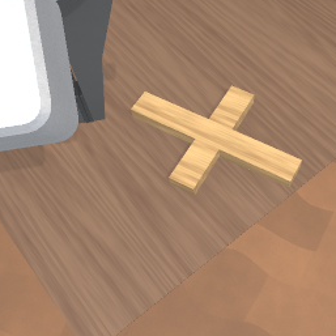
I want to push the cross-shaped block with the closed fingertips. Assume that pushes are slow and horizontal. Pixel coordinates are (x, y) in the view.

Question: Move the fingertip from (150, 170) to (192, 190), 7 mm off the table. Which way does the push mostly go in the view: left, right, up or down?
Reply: right

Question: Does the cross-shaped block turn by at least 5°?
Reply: Yes
